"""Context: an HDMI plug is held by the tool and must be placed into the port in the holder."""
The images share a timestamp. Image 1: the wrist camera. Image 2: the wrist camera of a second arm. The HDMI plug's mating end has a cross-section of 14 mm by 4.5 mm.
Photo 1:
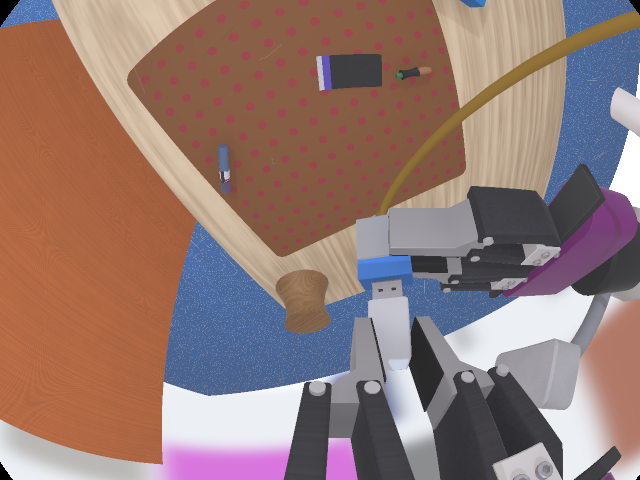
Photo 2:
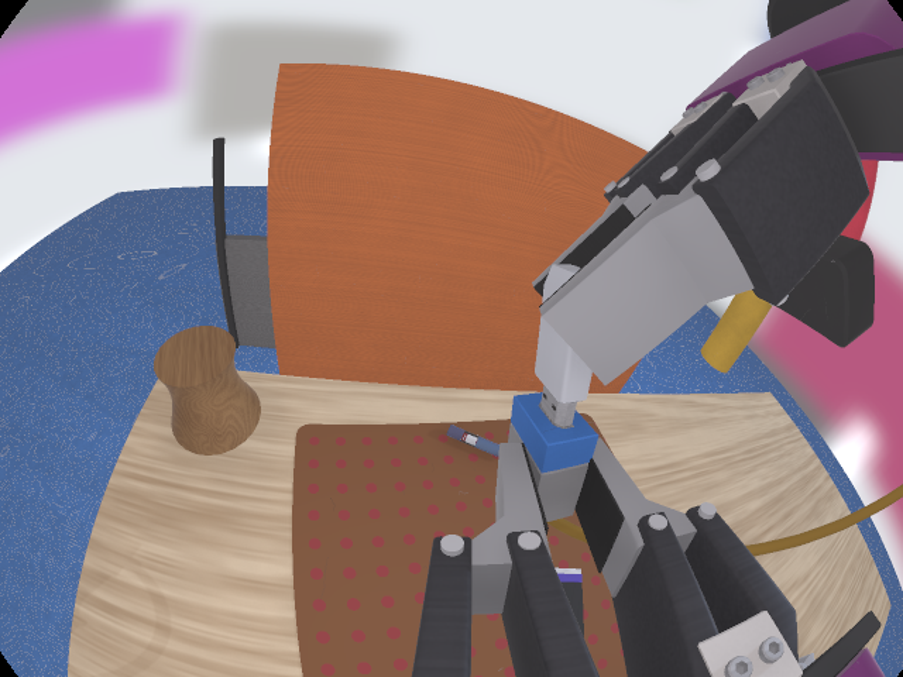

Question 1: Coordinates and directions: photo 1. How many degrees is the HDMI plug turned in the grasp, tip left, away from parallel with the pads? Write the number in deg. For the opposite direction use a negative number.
0

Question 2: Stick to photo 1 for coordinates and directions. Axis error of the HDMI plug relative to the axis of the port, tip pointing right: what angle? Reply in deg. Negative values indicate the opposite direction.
0

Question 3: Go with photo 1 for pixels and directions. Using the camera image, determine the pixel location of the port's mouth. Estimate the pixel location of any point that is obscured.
(387, 282)

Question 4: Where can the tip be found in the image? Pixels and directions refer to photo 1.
(387, 282)

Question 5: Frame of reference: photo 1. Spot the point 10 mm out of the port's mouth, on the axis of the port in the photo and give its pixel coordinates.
(388, 302)

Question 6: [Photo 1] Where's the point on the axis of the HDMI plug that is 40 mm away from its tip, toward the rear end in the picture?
(390, 367)

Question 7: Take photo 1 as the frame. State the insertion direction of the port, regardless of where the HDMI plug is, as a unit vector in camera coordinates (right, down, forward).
[0.04, -0.86, 0.51]

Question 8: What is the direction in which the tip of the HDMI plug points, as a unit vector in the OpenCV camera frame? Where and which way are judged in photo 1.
[0.04, -0.86, 0.51]

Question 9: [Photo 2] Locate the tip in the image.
(554, 413)

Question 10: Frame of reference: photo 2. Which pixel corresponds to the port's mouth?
(554, 413)

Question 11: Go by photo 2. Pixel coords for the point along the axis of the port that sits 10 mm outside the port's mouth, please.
(559, 383)

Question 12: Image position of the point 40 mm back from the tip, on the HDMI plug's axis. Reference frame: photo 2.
(574, 274)

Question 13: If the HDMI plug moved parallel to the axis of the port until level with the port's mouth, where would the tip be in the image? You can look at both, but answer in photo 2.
(554, 413)

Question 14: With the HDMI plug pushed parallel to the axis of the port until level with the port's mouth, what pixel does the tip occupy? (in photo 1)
(387, 282)
